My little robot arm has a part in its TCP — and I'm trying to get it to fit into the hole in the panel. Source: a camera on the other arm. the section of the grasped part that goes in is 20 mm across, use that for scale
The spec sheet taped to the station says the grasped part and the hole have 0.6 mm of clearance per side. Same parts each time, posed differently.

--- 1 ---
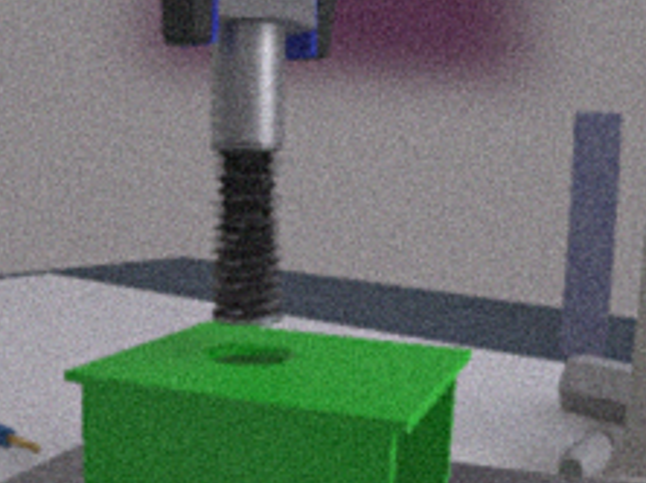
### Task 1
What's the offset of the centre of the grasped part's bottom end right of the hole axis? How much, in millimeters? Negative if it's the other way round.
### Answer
-0.4
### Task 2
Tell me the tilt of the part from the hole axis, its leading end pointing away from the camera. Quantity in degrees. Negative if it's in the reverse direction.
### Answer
-2
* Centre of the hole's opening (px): (247, 353)
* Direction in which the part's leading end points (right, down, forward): [-0.01, 0.99, 0.12]
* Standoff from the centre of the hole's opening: 7.5 mm

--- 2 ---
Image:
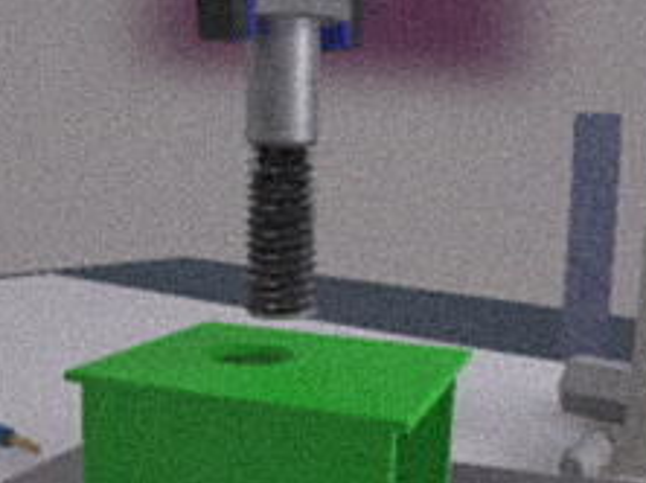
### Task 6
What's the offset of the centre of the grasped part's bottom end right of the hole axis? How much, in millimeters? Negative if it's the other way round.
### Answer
8.6
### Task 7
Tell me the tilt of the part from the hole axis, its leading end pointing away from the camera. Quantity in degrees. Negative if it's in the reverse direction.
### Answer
2
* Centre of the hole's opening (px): (247, 353)
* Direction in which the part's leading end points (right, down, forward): [-0.01, 0.98, 0.18]
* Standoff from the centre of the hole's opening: 9.3 mm

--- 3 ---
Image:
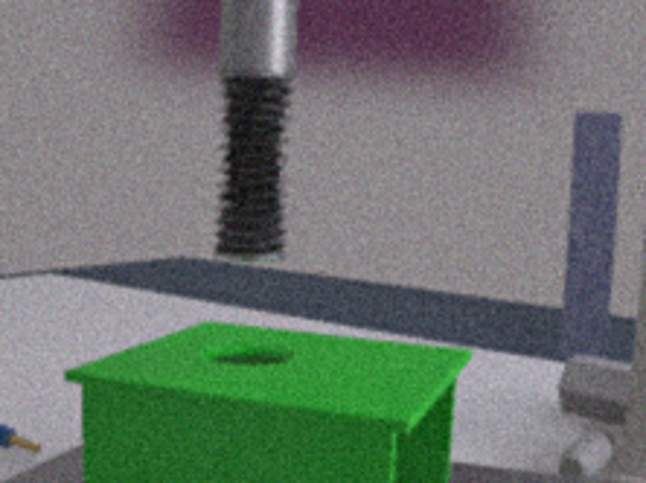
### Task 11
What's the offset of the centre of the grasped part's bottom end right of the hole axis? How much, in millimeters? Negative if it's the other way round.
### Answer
0.0
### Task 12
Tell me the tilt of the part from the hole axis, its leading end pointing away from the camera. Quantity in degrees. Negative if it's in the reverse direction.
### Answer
0
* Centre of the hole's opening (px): (247, 353)
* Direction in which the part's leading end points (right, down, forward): [-0.04, 0.99, 0.15]
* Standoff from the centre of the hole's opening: 25.4 mm

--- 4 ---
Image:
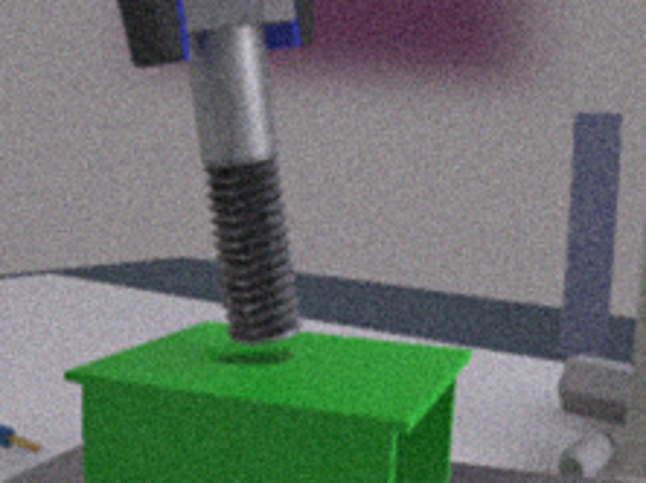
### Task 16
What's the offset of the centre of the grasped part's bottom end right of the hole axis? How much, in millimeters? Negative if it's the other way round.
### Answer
4.4
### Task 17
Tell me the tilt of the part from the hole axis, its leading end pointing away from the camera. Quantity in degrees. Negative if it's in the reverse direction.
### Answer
7
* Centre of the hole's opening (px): (247, 353)
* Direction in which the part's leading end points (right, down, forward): [0.12, 0.96, 0.27]
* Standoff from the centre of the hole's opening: 5.6 mm

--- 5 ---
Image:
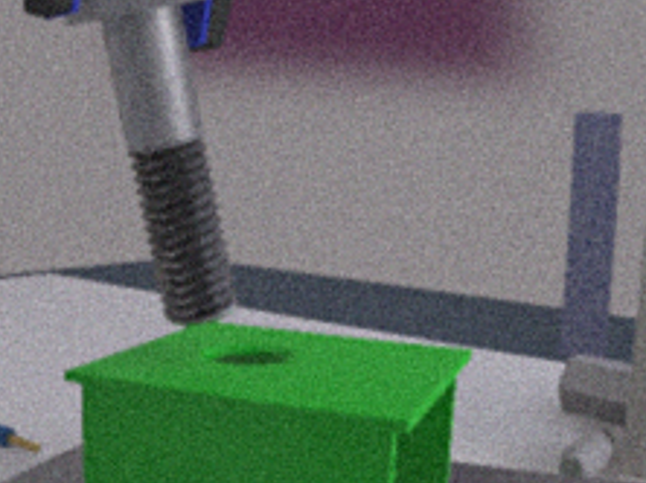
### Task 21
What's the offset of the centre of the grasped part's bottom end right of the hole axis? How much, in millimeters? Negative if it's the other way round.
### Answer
-12.2
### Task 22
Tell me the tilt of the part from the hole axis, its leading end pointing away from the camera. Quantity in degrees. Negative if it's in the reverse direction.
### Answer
12
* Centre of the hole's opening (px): (247, 353)
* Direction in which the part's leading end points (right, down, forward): [0.15, 0.92, 0.36]
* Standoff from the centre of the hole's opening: 10.7 mm

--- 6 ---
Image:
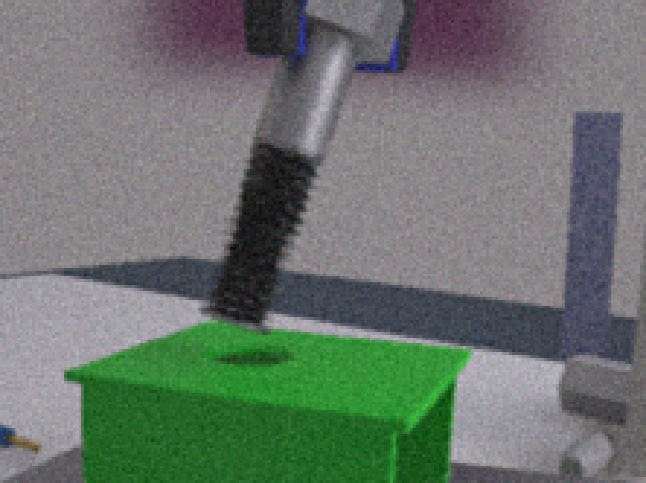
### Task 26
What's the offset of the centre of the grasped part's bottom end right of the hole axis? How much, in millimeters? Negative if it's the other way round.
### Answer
-3.8
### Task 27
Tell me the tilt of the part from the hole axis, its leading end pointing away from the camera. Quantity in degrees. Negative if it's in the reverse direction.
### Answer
-8
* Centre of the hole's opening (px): (247, 353)
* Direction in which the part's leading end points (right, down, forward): [-0.30, 0.95, -0.01]
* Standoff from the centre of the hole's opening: 8.5 mm

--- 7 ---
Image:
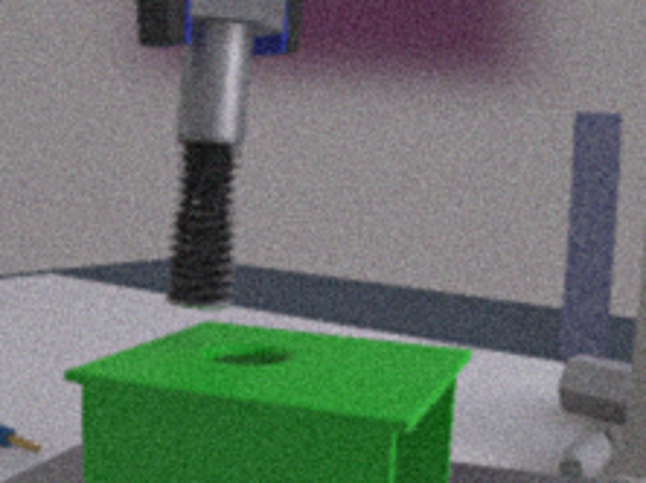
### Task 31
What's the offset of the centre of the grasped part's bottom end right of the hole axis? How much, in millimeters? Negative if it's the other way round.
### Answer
-13.6
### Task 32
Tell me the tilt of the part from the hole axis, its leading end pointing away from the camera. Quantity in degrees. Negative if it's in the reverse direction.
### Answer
-1
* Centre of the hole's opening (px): (247, 353)
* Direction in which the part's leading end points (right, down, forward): [-0.08, 0.99, 0.12]
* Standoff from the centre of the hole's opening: 9.3 mm

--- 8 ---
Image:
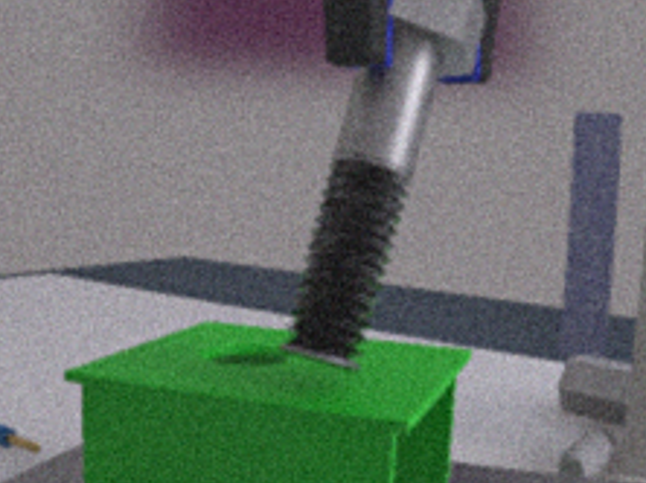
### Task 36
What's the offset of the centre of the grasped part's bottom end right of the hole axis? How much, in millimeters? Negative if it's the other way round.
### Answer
17.3
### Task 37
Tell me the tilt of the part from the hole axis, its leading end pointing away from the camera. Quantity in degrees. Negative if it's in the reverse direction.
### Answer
-14
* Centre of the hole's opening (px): (247, 353)
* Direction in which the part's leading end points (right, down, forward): [-0.27, 0.96, -0.11]
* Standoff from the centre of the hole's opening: 5.6 mm
